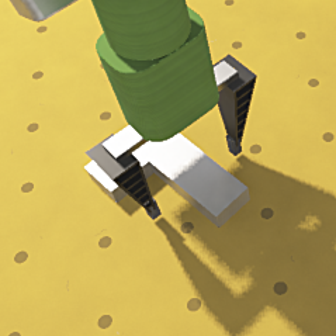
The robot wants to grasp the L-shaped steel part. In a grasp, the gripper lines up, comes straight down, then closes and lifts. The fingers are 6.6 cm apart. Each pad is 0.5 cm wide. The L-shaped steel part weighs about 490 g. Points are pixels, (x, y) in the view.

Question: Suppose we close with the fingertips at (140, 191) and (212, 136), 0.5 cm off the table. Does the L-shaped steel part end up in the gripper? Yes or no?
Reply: Yes
